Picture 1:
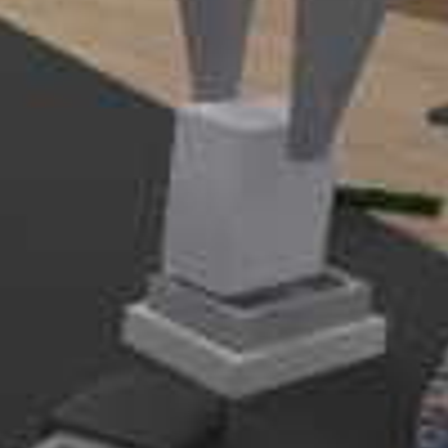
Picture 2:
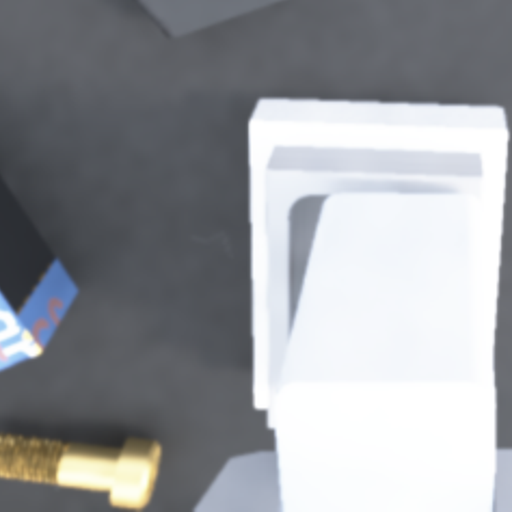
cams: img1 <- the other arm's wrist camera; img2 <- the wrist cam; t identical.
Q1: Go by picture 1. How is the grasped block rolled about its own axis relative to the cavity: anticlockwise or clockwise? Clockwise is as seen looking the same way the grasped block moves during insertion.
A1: Anticlockwise
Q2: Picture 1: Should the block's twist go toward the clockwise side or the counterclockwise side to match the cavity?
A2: clockwise
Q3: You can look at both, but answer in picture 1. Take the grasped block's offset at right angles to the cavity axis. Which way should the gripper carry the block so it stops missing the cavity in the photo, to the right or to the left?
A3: It should carry it to the right.
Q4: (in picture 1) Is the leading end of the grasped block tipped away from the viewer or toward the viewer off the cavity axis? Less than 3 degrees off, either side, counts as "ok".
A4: ok
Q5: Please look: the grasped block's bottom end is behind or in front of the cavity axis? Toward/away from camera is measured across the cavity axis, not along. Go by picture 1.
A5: Behind
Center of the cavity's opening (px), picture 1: (263, 280)
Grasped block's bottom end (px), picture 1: (242, 269)
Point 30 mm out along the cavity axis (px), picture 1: (279, 142)
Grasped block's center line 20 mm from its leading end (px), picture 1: (253, 179)
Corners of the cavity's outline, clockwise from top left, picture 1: (169, 276), (282, 253), (353, 283), (241, 310)
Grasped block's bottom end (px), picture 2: (403, 301)
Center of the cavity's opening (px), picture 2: (371, 310)
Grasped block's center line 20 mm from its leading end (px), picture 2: (395, 414)
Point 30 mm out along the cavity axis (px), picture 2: (353, 495)
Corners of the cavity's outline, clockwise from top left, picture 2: (287, 193), (460, 199), (448, 417), (289, 412)
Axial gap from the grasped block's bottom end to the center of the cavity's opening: 1 mm
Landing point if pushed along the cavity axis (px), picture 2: (404, 295)
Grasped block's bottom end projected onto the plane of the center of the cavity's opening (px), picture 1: (241, 275)
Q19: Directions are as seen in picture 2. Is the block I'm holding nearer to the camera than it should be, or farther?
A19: It's nearer than it should be.
